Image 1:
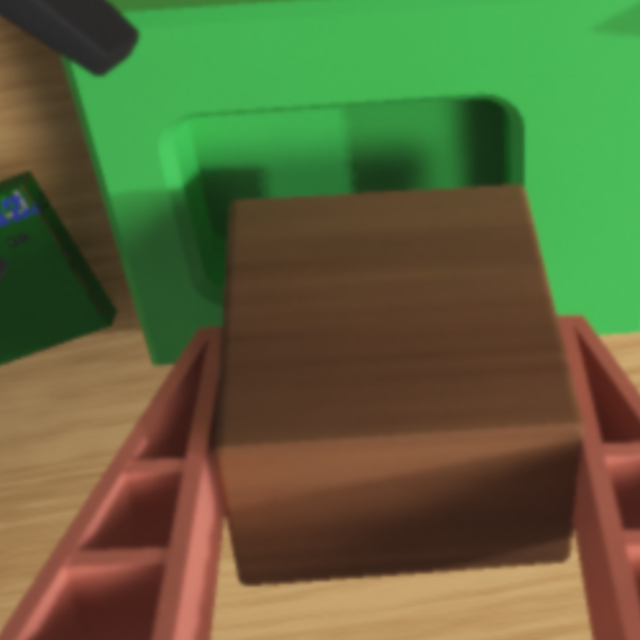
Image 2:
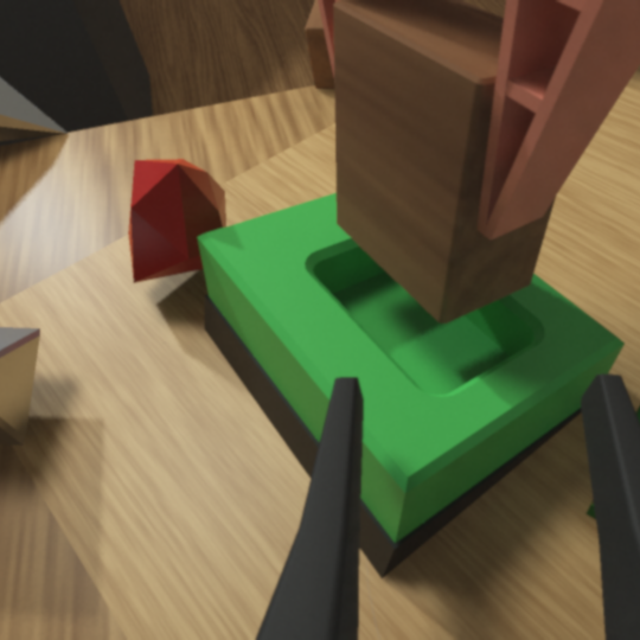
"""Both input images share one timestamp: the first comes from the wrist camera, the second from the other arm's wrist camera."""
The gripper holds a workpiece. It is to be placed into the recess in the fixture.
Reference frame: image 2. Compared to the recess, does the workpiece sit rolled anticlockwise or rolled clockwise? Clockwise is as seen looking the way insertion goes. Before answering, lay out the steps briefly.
Across its leading end, its midline runs from (385, 270) to (469, 238)
Matched to the recess, that would run from (387, 271) to (467, 237)
So it's rolled about 3° clockwise
Answer: Clockwise
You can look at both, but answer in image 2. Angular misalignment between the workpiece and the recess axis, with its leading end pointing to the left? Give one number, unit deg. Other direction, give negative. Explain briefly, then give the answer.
Leading end at (429, 253)
50 mm back along its center line: (456, 33)
If it were straight, that would be at (465, 37)
The difference has a component of 9.2 px to the left
At about 5.47 px/mm, that's 9.2 / 5.47 = 1.7 mm
Its tail end leans asin(1.7 / 50) = 2° that way, so its leading end points to the right
Answer: -2
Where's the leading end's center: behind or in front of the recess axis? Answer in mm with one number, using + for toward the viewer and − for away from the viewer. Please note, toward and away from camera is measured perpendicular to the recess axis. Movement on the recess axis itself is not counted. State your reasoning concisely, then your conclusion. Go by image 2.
Image 2: leading end at (429, 253), recess at (421, 294)
Image 1: leading end at (381, 261), recess at (350, 207)
Let g be the gap along the axis, d the offset away from image 2's camera, and s the offset to the right in image 2
s ≈ 0.3 mm
In image 2 it looks 10.3 mm out along the axis: 0.75 g + 0.67 d = 10.3
In image 1 it looks 4.9 mm across the axis (right is positive): 0.77 d - 0.64 s = 4.9
Solving: g = 7.8 mm, d = 6.6 mm
Answer: -6.6
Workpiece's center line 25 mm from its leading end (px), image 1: (391, 370)
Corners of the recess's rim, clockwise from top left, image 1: (166, 126), (511, 102), (513, 279), (207, 300)
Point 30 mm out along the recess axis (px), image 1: (349, 334)
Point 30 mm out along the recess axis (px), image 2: (438, 189)
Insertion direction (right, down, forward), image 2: [-0.11, 0.70, 0.70]
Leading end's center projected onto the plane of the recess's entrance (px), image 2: (425, 277)
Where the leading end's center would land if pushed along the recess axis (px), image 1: (380, 230)
